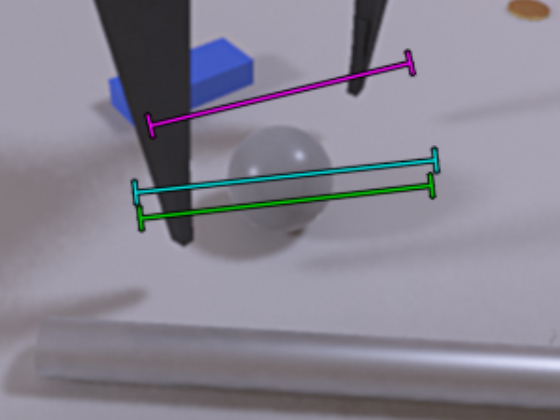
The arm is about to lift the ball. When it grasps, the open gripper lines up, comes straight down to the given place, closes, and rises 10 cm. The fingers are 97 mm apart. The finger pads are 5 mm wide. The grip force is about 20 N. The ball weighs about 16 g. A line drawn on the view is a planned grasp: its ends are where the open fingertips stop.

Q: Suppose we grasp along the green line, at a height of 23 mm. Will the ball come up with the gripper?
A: No
